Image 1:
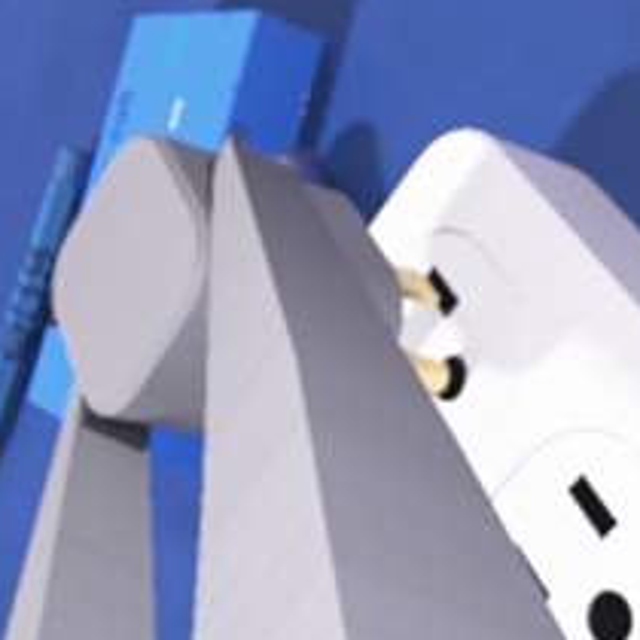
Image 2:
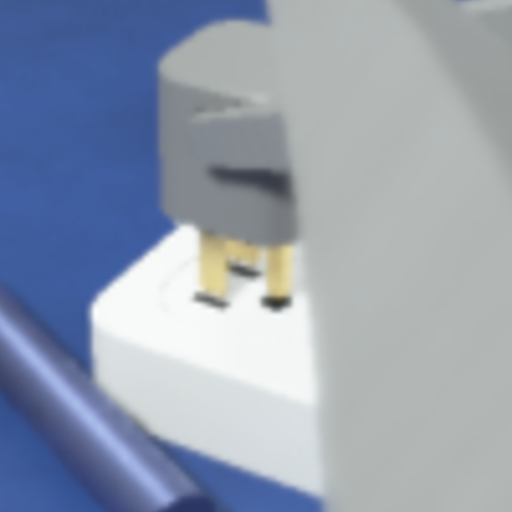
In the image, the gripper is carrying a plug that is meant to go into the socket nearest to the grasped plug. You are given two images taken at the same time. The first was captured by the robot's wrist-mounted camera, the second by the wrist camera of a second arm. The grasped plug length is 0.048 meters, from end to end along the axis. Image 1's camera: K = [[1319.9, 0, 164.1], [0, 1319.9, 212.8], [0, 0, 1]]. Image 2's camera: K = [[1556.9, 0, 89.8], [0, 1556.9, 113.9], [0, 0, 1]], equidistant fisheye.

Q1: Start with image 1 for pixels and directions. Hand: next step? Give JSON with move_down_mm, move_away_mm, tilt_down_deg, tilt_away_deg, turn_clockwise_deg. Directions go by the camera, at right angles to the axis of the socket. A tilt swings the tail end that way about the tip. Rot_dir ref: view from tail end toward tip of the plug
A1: {"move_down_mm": -0.2, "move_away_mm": 0.3, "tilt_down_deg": 0, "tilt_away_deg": 0, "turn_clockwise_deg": 0}
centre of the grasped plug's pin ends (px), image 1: (418, 347)
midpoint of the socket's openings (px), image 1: (430, 349)
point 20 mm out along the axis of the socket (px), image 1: (319, 319)
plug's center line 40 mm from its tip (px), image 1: (176, 283)
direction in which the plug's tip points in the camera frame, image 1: [0.83, 0.25, 0.50]
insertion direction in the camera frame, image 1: [0.83, 0.25, 0.50]
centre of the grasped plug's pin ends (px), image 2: (251, 283)
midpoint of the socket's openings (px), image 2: (249, 293)
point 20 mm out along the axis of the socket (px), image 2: (251, 204)
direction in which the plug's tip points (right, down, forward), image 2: [0.04, 0.89, 0.45]
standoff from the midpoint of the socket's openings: 2 mm
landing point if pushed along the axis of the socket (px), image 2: (251, 293)
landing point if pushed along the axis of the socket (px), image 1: (431, 351)
